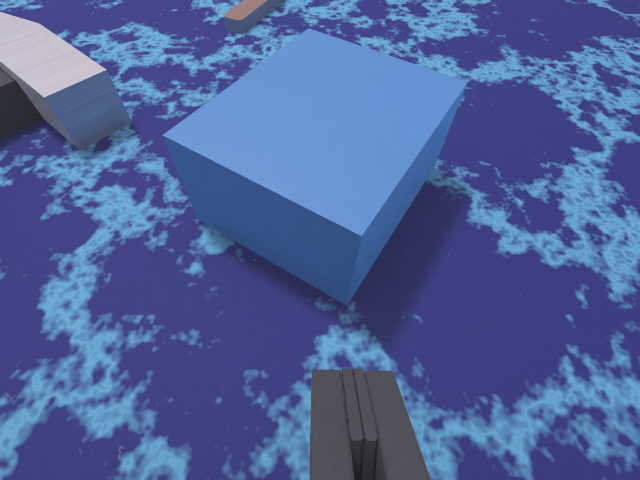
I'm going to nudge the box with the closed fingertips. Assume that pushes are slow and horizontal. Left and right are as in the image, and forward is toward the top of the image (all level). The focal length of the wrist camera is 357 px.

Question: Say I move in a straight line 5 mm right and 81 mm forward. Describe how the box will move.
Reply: It slides, and turns counterclockwise by about 15° (seen from above).

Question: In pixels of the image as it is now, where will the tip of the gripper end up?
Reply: (353, 173)

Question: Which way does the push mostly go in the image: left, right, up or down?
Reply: up

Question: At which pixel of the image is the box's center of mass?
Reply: (325, 154)
